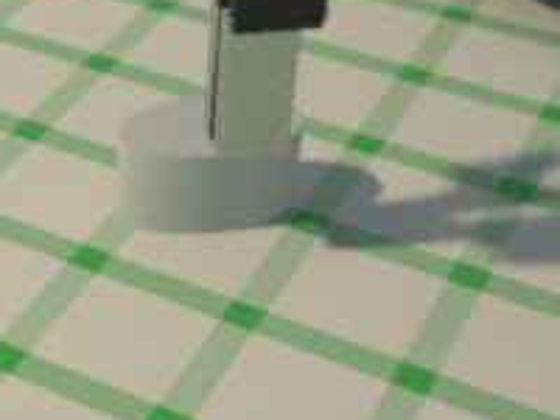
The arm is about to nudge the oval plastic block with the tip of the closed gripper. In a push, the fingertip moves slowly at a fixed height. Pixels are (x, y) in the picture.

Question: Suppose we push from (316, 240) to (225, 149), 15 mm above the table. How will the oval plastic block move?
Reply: It slides, and turns counterclockwise by about 40° (seen from above).
